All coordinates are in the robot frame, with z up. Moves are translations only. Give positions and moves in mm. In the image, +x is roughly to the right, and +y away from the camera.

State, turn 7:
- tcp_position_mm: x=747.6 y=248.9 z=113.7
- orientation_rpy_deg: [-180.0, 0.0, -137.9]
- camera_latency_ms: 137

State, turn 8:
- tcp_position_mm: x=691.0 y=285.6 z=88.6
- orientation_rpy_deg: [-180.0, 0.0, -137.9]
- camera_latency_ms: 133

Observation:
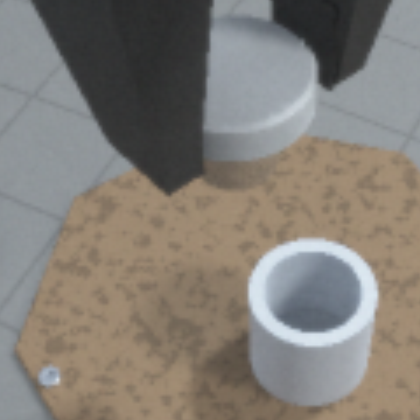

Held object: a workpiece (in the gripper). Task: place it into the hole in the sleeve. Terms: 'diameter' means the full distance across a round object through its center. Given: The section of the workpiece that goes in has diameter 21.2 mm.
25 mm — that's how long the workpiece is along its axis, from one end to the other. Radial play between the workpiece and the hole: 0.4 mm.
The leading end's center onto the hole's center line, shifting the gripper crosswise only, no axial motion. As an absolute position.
x=707.2 y=284.1 z=88.6
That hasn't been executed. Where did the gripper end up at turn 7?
x=747.6 y=248.9 z=113.7
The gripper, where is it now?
x=691.0 y=285.6 z=88.6
